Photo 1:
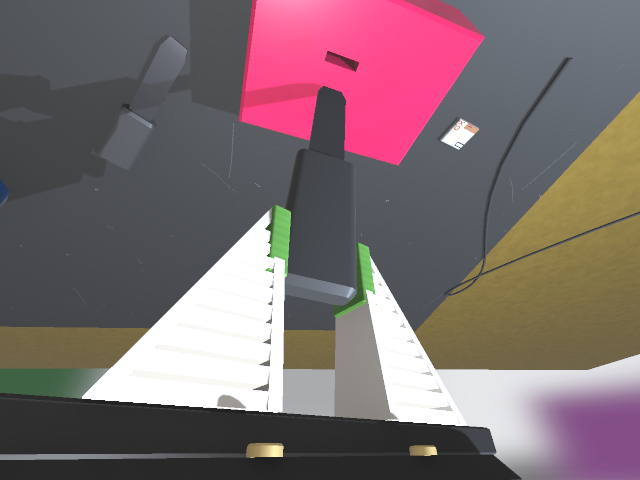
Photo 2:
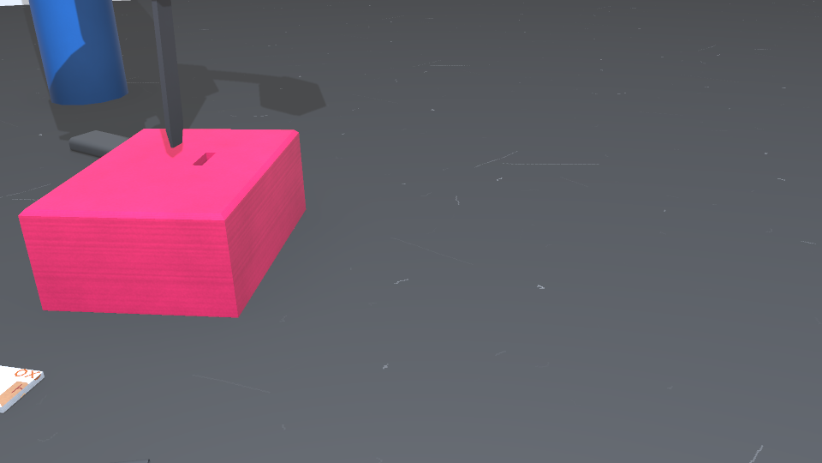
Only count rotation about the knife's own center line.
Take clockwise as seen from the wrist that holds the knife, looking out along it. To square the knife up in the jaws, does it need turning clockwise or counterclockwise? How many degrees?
19° clockwise
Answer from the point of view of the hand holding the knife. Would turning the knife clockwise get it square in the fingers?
Yes
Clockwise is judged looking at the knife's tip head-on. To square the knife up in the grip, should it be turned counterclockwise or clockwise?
Counterclockwise
